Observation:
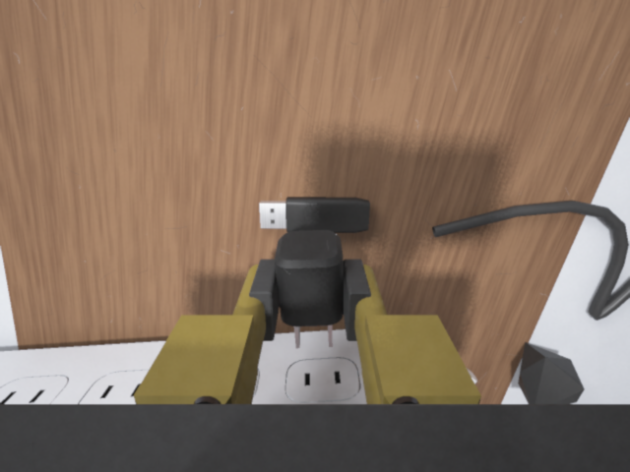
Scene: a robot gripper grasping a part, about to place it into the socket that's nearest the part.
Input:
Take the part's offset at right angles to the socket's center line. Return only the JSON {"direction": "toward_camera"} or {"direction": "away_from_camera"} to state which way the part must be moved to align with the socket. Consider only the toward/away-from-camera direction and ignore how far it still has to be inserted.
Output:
{"direction": "away_from_camera"}
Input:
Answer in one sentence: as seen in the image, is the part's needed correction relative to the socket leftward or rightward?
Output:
Its needed correction is rightward.
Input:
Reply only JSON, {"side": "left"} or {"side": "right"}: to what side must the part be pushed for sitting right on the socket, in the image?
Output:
{"side": "right"}
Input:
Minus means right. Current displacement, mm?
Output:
2 mm
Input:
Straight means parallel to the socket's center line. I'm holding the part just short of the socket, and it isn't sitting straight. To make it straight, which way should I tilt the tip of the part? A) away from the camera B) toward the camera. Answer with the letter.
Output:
B
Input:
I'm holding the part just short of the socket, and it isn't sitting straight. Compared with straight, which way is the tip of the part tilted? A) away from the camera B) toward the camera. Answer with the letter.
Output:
A
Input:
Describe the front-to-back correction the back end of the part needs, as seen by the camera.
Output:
Leaning away from the camera
